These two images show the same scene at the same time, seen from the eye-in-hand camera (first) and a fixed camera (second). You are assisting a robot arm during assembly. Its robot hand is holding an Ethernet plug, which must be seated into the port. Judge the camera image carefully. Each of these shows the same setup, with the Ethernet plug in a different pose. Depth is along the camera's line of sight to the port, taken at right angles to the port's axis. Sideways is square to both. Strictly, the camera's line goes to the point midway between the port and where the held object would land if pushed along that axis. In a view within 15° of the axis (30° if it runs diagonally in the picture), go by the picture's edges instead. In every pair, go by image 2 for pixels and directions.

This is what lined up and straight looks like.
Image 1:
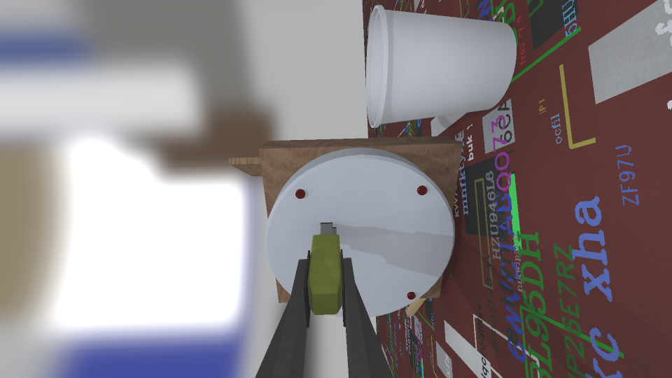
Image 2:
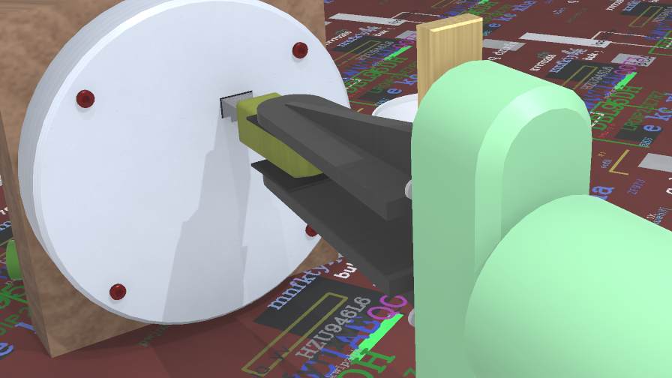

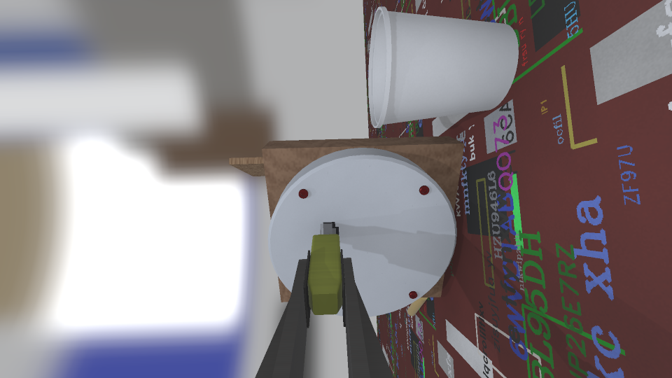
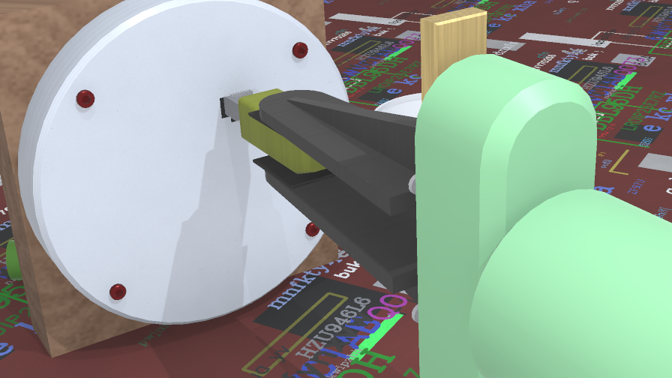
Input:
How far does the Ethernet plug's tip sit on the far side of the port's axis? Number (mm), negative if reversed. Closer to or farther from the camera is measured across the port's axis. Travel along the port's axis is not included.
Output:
-0.7
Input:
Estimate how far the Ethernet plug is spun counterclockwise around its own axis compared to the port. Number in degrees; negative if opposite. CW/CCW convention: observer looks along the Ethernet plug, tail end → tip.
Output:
0
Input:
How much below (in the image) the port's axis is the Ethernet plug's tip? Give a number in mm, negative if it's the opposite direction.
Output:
-1.4
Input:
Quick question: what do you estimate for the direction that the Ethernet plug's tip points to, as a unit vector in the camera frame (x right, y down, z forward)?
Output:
[-0.52, -0.34, 0.79]

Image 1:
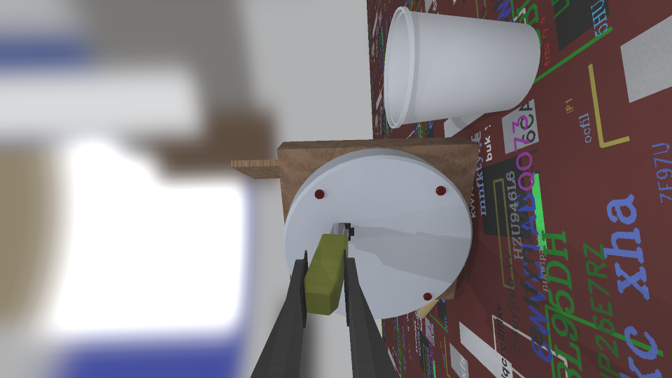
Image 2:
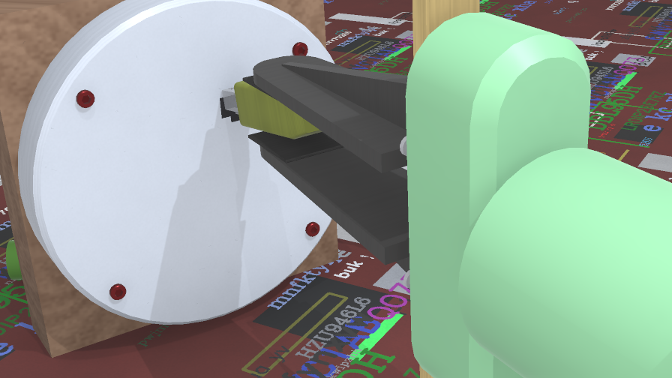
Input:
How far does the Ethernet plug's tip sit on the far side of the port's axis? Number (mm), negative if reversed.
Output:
-1.5
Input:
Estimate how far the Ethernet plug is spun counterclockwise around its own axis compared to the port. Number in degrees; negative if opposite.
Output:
0
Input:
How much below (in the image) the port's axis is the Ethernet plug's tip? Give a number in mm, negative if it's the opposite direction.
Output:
-2.7
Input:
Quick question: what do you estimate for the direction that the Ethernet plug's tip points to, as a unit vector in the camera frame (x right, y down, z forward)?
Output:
[-0.48, -0.17, 0.86]
